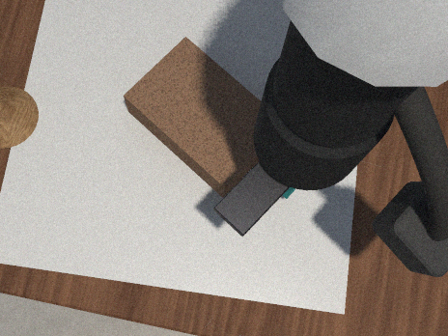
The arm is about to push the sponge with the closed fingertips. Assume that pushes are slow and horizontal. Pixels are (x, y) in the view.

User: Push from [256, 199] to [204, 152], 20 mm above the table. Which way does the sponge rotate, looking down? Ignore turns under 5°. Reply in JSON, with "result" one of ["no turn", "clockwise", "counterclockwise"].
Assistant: {"result": "clockwise"}
